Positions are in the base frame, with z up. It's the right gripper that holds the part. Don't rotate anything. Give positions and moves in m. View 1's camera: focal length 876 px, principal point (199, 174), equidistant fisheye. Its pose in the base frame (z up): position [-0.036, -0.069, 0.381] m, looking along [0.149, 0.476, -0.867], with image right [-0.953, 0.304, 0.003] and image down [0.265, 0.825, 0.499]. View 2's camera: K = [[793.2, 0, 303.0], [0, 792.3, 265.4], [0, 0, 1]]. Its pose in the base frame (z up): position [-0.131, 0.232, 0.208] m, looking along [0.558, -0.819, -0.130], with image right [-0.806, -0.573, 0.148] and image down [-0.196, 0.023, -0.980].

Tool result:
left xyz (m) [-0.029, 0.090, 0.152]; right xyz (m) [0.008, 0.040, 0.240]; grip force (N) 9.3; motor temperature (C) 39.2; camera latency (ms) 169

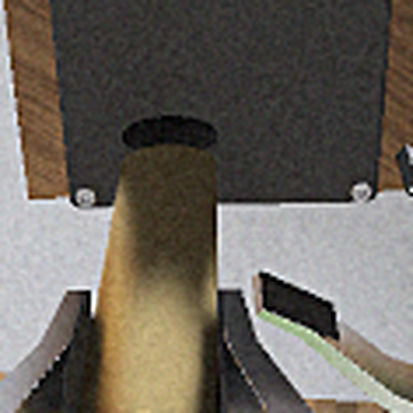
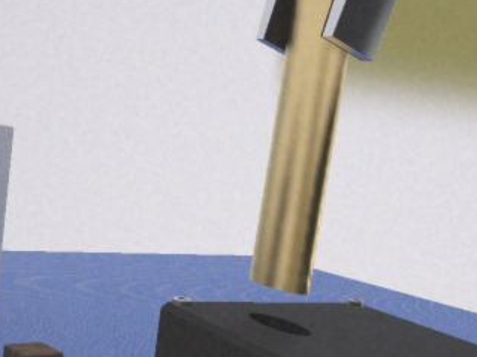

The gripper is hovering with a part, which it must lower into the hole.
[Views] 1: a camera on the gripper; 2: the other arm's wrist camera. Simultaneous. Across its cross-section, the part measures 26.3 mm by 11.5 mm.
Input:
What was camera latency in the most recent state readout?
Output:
169 ms
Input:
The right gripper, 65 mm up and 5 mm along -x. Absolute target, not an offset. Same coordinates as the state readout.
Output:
[0.003, 0.040, 0.305]
